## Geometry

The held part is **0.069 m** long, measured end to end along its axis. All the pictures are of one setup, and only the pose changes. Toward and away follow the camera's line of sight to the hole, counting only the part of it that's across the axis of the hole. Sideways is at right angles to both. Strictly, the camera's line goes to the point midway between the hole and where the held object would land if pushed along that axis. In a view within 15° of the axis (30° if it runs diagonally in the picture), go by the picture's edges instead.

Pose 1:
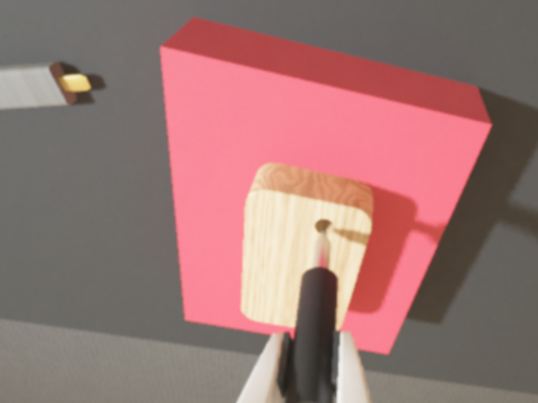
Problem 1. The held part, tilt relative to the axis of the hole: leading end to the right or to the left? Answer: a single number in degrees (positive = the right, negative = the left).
-3
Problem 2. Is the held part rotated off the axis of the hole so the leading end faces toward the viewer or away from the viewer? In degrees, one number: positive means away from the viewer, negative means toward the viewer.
0
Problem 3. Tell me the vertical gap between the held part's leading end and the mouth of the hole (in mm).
1.1 mm

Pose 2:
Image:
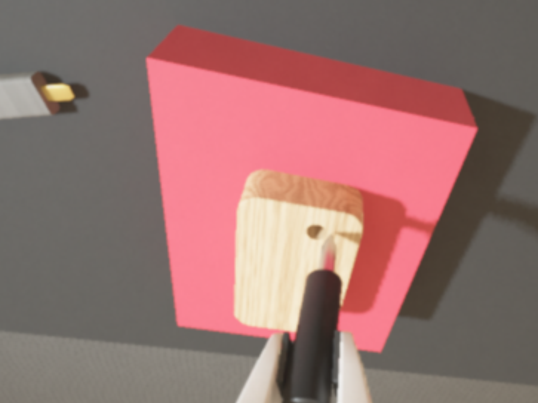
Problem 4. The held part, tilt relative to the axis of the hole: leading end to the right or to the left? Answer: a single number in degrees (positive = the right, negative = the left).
3
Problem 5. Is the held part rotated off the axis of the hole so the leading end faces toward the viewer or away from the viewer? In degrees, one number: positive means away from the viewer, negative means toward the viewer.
2
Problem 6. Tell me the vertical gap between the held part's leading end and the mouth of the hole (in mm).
1.3 mm

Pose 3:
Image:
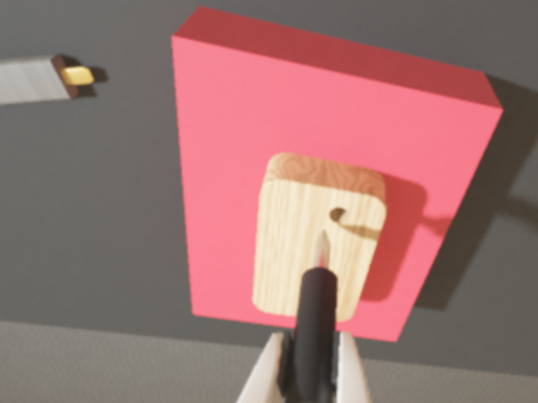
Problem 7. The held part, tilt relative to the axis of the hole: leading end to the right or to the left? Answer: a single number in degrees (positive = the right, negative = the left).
0
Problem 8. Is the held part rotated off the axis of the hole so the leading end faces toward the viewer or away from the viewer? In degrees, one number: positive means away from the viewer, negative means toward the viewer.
0
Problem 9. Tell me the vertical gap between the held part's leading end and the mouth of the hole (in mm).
4.4 mm

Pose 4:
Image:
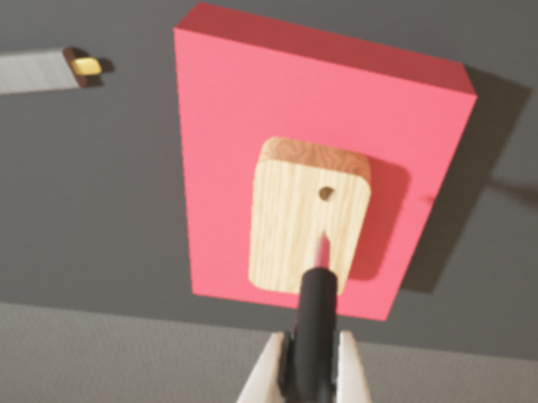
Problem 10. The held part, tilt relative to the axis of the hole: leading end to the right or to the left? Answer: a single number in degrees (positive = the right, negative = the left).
0
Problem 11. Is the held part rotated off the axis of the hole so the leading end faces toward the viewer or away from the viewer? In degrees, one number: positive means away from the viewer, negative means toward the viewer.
0
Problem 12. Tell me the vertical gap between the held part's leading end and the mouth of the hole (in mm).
20.5 mm

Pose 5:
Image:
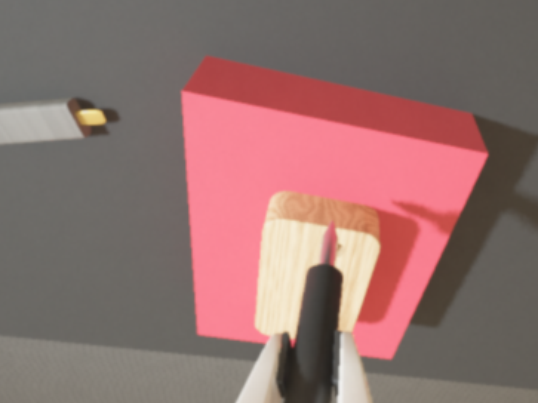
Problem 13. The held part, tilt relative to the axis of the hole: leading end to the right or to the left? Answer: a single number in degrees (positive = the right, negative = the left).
3
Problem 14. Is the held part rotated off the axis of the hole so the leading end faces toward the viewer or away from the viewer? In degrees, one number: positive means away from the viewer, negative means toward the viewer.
-4
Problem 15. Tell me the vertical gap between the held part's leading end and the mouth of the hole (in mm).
4.2 mm

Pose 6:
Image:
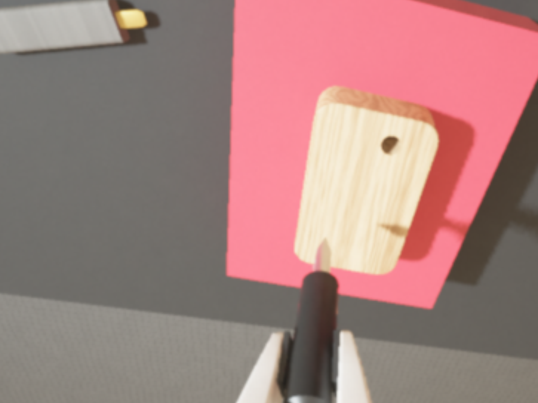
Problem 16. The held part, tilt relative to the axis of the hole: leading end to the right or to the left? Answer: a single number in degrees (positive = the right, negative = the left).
0
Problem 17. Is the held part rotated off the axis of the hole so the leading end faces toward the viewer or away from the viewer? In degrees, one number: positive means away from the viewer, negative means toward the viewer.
0
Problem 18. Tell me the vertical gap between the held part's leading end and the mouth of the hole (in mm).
19.0 mm

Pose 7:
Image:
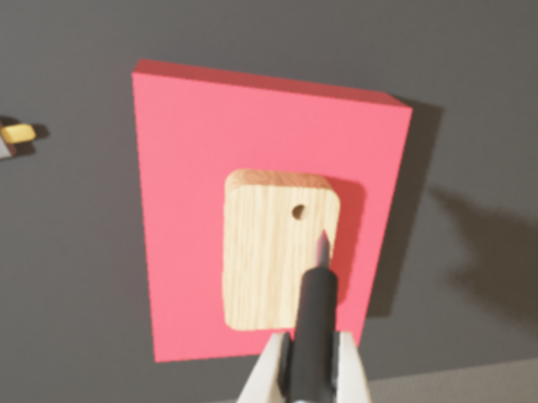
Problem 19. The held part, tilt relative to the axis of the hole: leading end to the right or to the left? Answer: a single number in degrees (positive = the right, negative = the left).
20
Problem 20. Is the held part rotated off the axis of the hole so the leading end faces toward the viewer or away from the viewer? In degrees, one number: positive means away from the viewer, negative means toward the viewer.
-4
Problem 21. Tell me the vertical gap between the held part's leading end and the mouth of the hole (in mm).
25.0 mm

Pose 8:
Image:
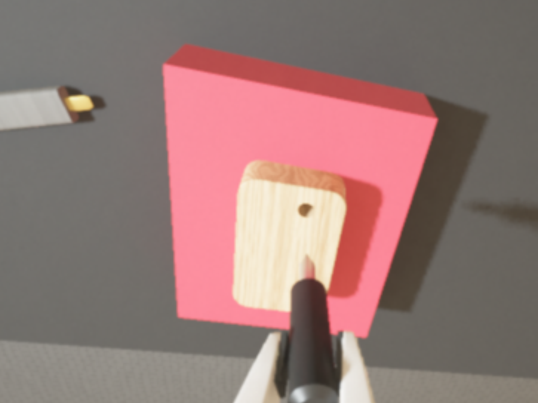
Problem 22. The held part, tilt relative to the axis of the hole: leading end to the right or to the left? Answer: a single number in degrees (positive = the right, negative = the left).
-3
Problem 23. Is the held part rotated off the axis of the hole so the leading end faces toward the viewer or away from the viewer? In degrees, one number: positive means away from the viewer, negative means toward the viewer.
7
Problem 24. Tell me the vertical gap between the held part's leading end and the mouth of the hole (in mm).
28.6 mm
